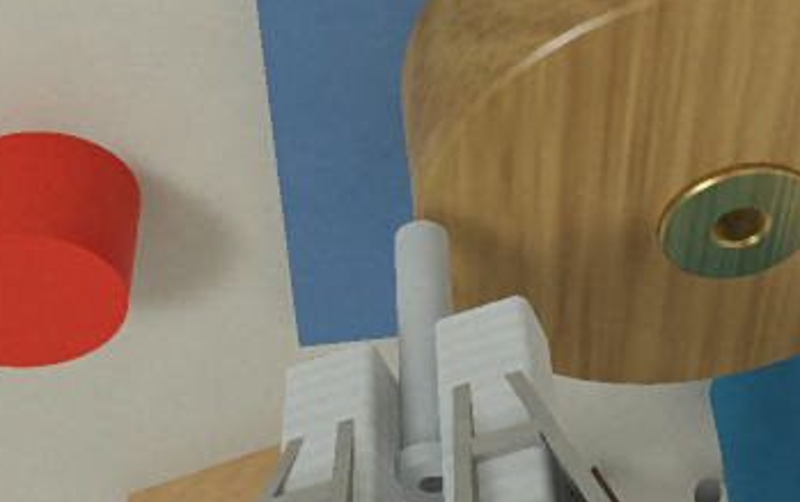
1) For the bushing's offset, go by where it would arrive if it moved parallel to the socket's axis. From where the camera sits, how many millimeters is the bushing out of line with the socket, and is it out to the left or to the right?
38.2 mm, to the left
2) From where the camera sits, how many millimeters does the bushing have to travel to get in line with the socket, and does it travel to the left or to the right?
38.2 mm, to the right
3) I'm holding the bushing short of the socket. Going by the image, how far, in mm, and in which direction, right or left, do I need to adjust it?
38.2 mm, right
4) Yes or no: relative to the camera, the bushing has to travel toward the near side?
No
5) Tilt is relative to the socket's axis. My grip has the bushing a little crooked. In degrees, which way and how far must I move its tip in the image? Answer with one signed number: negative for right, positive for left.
3°
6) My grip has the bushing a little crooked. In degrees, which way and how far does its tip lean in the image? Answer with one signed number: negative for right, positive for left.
-3°
